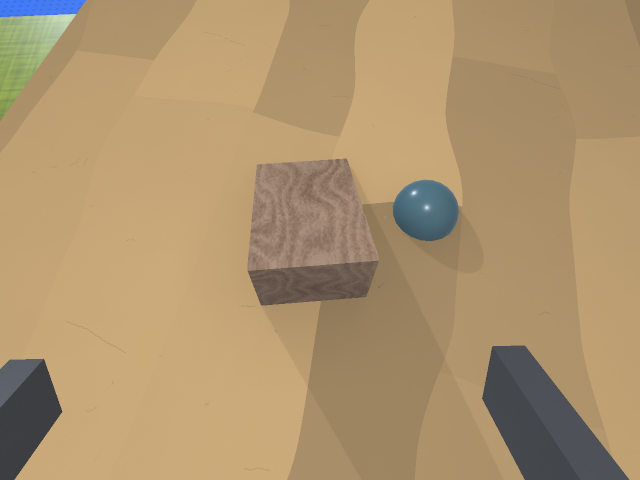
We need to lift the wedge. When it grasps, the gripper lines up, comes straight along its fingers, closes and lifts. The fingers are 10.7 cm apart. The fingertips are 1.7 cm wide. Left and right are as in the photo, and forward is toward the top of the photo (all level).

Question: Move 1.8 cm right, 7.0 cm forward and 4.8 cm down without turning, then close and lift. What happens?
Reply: It's held firmly, and lifts cleanly.

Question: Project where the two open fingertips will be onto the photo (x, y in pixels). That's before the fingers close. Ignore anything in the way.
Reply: [209, 226] and [455, 221]
